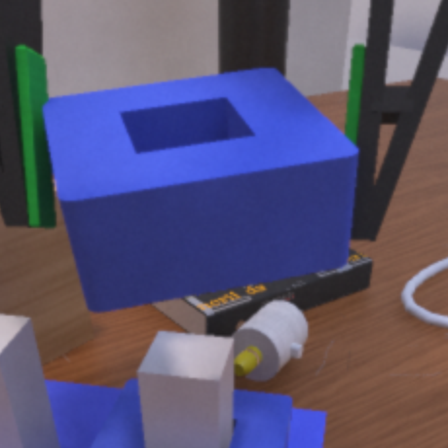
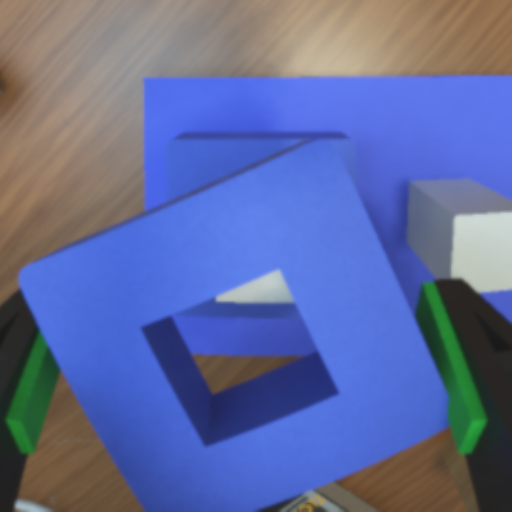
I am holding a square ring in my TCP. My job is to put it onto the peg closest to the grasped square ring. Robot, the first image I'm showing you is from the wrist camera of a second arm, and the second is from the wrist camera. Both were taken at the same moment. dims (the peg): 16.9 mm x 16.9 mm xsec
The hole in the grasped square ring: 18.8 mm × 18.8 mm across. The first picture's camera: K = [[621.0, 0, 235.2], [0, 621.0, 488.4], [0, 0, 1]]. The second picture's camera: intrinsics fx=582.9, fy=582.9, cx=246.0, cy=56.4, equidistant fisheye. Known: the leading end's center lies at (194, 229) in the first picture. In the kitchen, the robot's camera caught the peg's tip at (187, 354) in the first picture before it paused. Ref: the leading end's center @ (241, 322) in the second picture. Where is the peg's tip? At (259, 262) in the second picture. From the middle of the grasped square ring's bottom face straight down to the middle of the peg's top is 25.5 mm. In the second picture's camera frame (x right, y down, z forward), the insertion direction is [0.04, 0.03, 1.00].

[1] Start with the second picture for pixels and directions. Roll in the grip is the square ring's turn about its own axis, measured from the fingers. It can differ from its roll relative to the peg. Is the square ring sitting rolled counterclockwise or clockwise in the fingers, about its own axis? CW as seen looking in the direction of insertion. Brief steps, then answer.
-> Across its leading end, its midline runs from (116, 370) to (371, 262)
Square in the fingers, that would run from (101, 317) to (382, 317)
So it's rolled about 25° counterclockwise
Answer: counterclockwise
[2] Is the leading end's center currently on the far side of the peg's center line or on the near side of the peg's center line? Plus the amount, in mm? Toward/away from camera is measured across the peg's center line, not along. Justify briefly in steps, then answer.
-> The second picture: leading end at (241, 322), peg at (259, 262)
The first picture: leading end at (194, 229), peg at (187, 354)
Let g be the gap along the axis, d the offset away from the second picture's camera, and s the offset to the right in the second picture
s ≈ -1.9 mm
In the second picture it looks 9.6 mm out along the axis: 0.32 g + 0.95 d + 0.02 s = 9.6
In the first picture it looks 22.4 mm out along the axis: 0.86 g + 0.48 d + 0.17 s = 22.4
Solving: g = 25.6 mm, d = 1.5 mm
Answer: 1.5 mm to the far side
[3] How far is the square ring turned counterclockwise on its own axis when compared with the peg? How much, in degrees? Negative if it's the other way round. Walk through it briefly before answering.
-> Across its leading end, its midline runs from (116, 370) to (371, 262)
Matched to the peg, that would run from (101, 317) to (382, 317)
So it's rolled about 25° counterclockwise
Answer: +25
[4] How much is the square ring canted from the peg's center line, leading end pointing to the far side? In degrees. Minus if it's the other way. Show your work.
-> Leading end at (241, 322)
10 mm back along its center line: (241, 343)
If it were straight, that would be at (238, 351)
The difference has a component of 7.4 px to the near side
At about 6.29 px/mm, that's 7.4 / 6.29 = 1.2 mm
Its tail end leans asin(1.2 / 10) = 7° that way, so its leading end points to the far side
Answer: +7
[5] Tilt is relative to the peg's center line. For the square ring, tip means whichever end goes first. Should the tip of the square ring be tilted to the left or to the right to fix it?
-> The tip should be tilted to the right.
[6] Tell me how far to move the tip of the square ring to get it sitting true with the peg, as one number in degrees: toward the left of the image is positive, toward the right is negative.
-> -2°
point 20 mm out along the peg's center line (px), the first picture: (183, 261)
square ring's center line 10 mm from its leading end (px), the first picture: (189, 172)
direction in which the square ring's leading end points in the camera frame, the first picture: [0.05, 0.65, 0.76]
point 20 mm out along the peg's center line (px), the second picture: (256, 300)
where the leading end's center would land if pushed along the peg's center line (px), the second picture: (248, 269)
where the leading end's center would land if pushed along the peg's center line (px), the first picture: (198, 351)
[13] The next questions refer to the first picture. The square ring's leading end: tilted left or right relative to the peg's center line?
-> right
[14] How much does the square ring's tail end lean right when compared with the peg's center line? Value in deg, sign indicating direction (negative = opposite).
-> -4
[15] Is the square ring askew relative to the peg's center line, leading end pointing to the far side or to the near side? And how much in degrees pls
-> 6 degrees to the far side
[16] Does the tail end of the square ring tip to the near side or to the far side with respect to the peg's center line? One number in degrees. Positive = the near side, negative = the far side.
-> +6
